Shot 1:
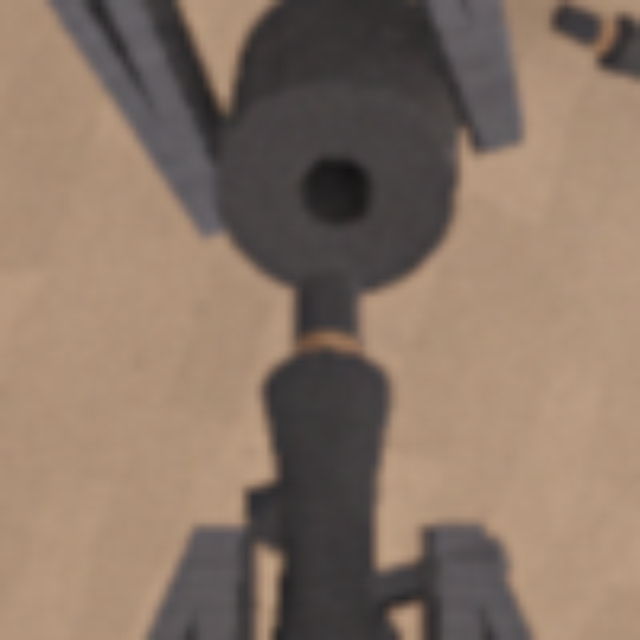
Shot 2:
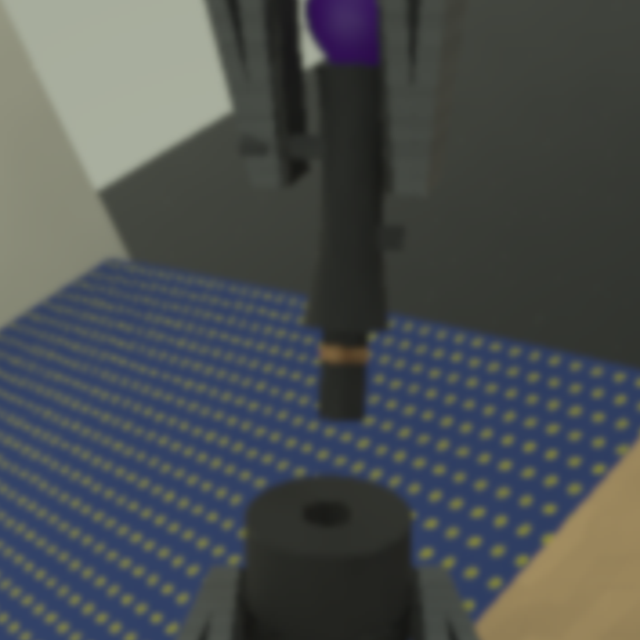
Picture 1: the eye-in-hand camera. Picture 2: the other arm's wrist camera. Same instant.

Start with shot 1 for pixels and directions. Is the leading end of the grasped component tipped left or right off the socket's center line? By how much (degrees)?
Left, 4 degrees
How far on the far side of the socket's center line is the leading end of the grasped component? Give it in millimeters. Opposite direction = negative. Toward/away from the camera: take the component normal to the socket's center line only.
+4.0
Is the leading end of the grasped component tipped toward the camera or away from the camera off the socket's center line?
Toward
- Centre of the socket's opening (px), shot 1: (335, 191)
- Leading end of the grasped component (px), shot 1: (326, 294)
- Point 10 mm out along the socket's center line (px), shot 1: (330, 245)
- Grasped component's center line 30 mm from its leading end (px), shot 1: (328, 581)
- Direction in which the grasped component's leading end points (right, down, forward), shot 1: [-0.02, -0.78, 0.63]
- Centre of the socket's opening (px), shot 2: (328, 512)
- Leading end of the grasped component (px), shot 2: (340, 418)
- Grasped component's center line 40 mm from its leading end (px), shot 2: (358, 86)
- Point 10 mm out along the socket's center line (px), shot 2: (328, 439)
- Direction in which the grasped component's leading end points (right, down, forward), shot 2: [-0.05, 0.96, 0.27]
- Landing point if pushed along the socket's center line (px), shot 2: (340, 498)
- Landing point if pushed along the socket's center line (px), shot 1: (332, 233)
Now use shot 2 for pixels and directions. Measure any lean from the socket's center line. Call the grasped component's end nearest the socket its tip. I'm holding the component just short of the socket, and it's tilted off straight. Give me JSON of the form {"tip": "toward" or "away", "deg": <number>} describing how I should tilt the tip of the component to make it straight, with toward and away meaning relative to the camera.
{"tip": "away", "deg": 17}
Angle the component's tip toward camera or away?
away
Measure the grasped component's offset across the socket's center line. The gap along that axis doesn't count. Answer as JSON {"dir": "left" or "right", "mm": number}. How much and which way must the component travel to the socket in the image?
{"dir": "left", "mm": 1.6}
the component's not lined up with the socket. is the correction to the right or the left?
to the left
